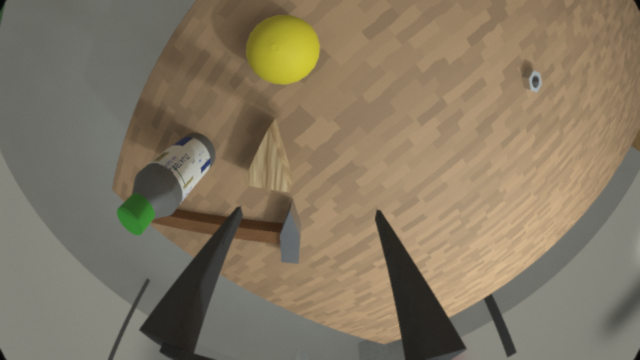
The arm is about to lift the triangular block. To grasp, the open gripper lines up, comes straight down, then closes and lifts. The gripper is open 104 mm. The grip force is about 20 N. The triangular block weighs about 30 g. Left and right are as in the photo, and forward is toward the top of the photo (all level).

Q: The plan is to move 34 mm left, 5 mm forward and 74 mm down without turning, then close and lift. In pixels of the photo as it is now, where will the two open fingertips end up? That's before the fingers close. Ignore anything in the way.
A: [232, 163] and [329, 164]

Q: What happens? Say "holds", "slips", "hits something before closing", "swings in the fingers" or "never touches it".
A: holds

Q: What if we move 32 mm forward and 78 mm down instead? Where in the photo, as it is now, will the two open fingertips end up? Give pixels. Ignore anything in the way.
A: [260, 136] and [364, 138]

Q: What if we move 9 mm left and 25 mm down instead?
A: [240, 193] and [360, 195]

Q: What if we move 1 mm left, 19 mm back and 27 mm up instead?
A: [236, 252] and [375, 257]

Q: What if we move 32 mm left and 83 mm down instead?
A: [237, 163] and [331, 164]
